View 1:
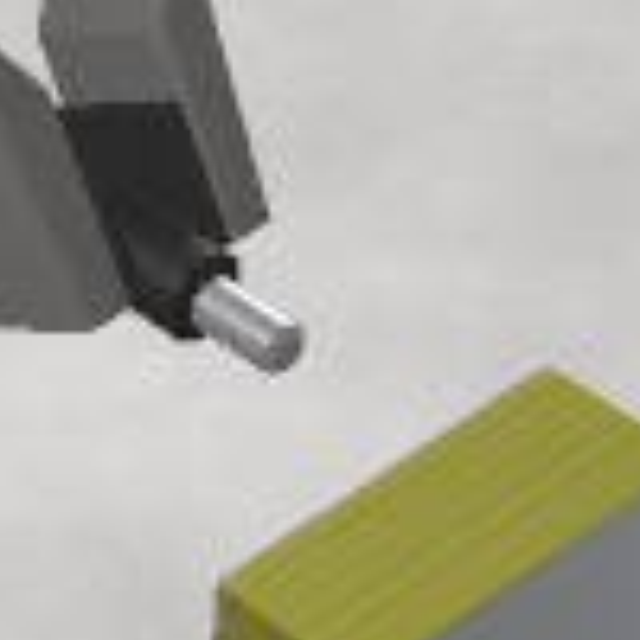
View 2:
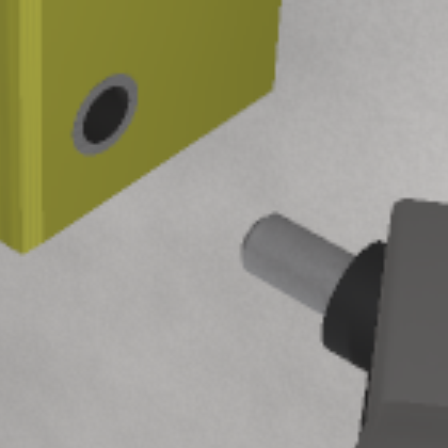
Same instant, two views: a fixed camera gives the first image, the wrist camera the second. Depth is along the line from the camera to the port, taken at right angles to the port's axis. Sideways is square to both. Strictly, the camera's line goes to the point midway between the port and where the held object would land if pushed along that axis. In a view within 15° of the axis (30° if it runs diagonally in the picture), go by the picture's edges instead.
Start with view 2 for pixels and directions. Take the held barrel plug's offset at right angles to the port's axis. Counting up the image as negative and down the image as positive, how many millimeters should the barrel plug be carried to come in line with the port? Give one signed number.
-3 mm

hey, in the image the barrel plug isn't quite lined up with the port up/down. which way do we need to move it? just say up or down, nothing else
up

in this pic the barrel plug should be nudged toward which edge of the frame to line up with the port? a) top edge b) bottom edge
a
